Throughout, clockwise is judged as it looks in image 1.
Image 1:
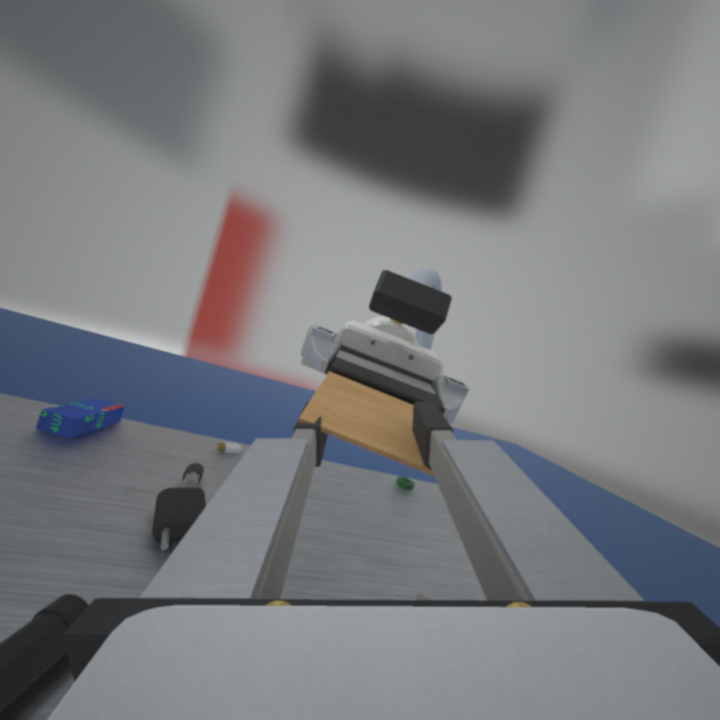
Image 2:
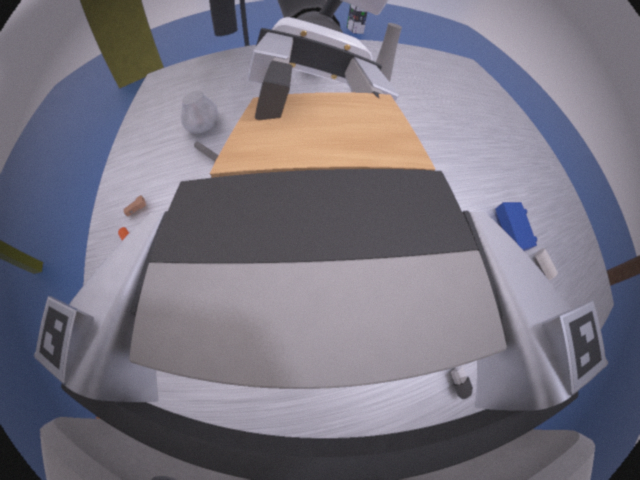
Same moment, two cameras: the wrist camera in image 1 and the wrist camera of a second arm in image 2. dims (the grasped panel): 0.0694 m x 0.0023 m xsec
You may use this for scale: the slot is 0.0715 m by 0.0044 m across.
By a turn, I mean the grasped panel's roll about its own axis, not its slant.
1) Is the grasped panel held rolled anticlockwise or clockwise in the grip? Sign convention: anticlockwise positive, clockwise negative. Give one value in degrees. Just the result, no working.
-21
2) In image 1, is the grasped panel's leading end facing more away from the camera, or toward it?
away
